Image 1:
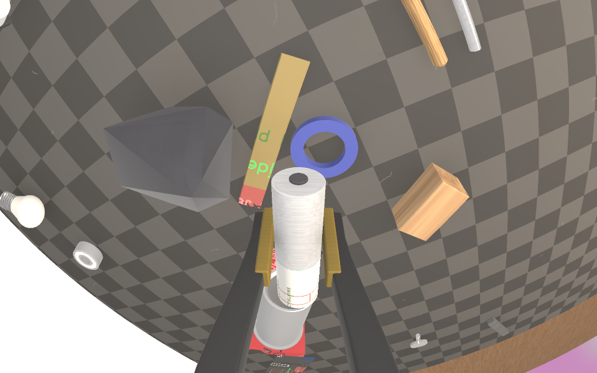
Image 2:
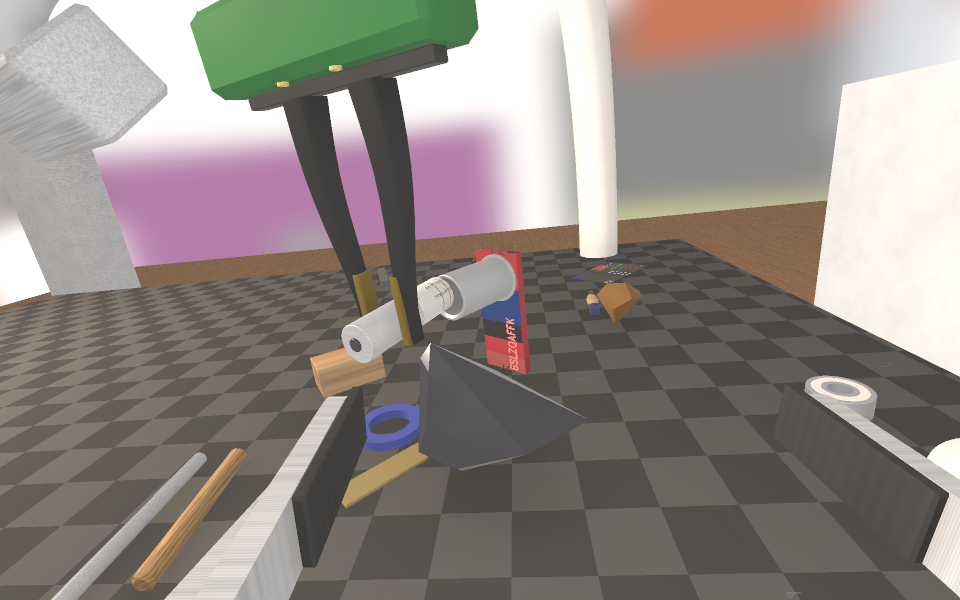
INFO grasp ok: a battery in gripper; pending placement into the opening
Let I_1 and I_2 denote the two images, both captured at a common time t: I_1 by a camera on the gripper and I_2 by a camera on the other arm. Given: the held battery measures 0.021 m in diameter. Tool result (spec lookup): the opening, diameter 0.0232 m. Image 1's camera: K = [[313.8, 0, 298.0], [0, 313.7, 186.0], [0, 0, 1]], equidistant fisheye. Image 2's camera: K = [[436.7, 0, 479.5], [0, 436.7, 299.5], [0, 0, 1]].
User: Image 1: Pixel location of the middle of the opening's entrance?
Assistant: [289, 288]
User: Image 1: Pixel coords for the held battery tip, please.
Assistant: [297, 292]
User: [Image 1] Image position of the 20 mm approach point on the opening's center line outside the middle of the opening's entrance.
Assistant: [295, 266]
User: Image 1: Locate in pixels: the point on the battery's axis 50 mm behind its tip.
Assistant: [298, 220]
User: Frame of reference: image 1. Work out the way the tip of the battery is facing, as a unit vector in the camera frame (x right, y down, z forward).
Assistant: [-0.01, 0.83, 0.56]
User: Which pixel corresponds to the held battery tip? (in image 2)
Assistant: [439, 293]
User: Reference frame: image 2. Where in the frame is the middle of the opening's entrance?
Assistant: [447, 298]
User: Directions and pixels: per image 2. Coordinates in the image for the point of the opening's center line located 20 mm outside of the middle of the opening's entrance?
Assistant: [423, 308]
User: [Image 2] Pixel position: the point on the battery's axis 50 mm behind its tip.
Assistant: [384, 327]
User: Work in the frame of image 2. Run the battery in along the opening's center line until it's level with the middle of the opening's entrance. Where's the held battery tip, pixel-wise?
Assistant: [441, 292]
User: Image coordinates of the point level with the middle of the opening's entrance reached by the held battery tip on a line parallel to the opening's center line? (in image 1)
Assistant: [297, 294]
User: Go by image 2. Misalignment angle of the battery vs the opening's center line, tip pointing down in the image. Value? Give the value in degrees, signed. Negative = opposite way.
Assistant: -7
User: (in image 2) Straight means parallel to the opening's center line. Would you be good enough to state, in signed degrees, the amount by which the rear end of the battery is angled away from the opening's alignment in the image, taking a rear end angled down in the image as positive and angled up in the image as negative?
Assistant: +7°
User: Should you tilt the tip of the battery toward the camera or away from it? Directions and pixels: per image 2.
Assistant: toward
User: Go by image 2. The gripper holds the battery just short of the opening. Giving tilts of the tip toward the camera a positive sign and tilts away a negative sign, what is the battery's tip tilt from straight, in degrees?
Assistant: -8°
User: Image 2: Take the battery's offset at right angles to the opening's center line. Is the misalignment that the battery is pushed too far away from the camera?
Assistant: Yes
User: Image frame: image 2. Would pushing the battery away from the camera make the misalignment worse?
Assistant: Yes
